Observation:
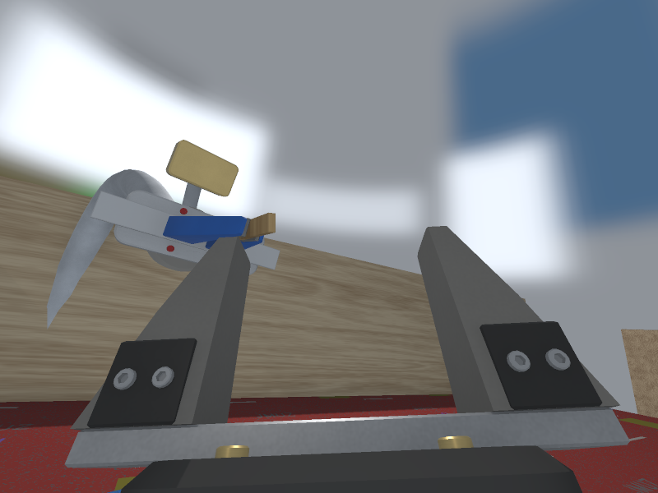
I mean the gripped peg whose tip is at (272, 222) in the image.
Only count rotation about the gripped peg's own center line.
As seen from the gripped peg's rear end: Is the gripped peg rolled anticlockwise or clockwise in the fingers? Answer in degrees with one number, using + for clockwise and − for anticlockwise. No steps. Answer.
15
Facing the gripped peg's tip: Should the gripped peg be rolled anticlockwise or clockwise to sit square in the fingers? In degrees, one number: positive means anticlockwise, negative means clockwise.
-15
